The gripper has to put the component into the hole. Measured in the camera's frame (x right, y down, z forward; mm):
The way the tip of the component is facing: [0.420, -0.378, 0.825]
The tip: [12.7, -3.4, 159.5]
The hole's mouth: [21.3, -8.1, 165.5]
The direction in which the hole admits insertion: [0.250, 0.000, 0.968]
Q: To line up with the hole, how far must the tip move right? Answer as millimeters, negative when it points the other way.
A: 6.9
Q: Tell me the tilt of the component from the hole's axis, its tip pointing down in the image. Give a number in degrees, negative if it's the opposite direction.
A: -22
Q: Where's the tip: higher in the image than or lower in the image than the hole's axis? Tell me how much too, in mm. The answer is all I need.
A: Lower, 4.7 mm
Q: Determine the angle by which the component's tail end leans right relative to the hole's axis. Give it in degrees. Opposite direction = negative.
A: -12
